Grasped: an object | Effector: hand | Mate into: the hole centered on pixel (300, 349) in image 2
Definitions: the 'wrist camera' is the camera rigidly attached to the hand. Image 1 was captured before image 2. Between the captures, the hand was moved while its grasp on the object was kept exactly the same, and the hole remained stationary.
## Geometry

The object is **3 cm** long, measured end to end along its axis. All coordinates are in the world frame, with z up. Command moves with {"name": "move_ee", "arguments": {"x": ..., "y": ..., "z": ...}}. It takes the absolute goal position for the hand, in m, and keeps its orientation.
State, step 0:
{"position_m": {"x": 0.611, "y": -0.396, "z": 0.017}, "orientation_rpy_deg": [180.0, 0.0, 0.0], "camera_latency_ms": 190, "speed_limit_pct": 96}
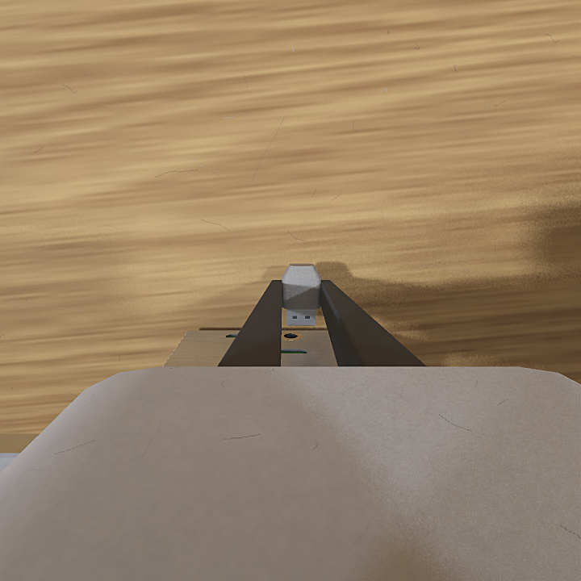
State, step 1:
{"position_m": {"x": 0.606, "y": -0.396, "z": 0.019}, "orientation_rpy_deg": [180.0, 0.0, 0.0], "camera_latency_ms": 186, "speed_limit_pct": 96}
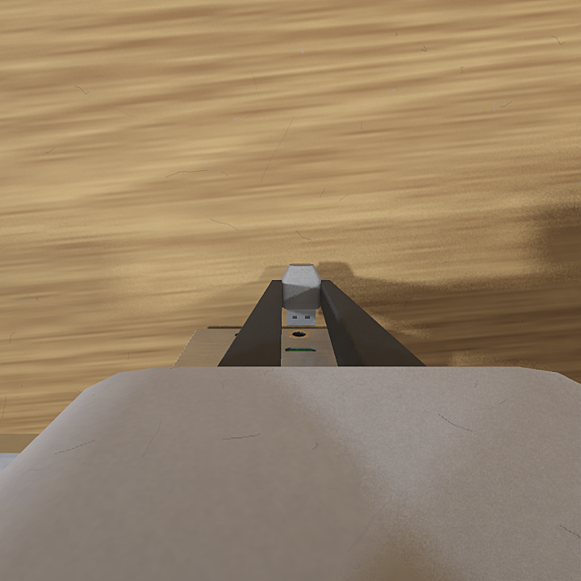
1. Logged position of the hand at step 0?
{"x": 0.611, "y": -0.396, "z": 0.017}
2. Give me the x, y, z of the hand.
{"x": 0.606, "y": -0.396, "z": 0.019}
